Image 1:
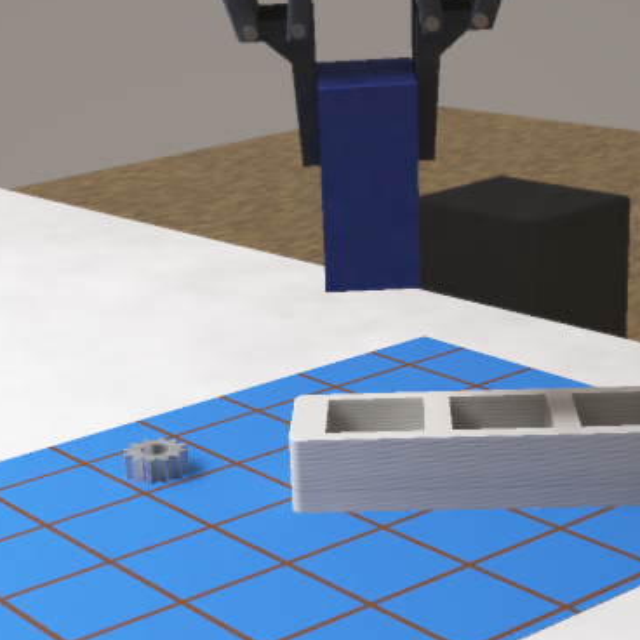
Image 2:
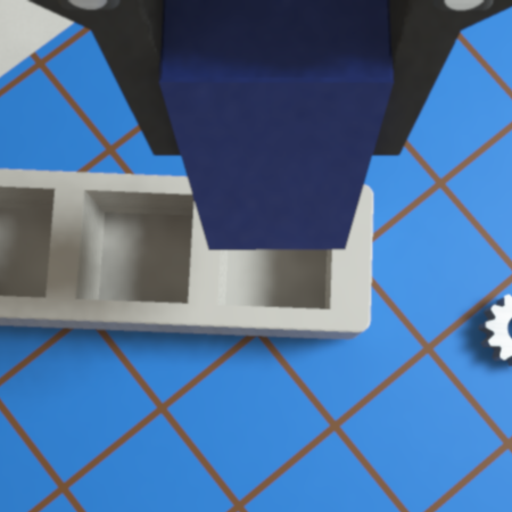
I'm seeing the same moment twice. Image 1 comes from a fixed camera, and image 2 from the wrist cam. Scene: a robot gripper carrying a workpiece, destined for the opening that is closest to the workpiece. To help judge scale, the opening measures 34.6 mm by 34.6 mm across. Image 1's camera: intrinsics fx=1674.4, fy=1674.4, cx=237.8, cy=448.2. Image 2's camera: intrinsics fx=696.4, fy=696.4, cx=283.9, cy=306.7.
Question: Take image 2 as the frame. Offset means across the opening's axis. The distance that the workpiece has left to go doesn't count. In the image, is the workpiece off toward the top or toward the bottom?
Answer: Top

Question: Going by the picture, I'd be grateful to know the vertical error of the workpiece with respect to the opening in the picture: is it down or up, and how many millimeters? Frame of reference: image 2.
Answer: Up, 4 mm

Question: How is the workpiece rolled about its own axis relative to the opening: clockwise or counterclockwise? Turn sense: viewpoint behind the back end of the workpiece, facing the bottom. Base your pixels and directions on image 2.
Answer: Counterclockwise

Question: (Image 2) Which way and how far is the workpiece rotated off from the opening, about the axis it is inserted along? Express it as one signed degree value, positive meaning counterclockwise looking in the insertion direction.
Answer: +3°

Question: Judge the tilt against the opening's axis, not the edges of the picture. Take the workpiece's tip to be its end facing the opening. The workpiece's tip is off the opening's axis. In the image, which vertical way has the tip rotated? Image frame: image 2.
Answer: Down

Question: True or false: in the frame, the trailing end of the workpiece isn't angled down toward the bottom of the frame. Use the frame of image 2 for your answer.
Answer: True

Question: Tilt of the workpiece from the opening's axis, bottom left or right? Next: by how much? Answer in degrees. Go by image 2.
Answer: 0°
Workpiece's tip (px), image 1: [371, 273]
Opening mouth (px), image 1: [375, 414]
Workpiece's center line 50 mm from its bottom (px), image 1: [366, 131]
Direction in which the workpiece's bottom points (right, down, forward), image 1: [0.06, 0.88, 0.46]
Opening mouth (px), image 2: [276, 252]
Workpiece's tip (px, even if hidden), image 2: [276, 187]
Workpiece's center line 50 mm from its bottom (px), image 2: [276, 62]
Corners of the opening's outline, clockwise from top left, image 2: [223, 195], [333, 200], [330, 309], [217, 304]
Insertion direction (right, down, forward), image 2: [-0.01, 0.13, 0.99]
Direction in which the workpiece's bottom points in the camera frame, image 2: [-0.01, 0.25, 0.97]
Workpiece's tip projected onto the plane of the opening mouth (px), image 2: [277, 238]
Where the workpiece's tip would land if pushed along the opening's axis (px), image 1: [375, 418]

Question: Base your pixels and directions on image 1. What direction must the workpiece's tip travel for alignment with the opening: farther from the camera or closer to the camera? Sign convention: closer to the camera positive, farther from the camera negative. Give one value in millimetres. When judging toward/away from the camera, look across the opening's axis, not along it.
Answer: -4

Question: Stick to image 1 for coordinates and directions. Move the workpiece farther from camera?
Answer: Yes
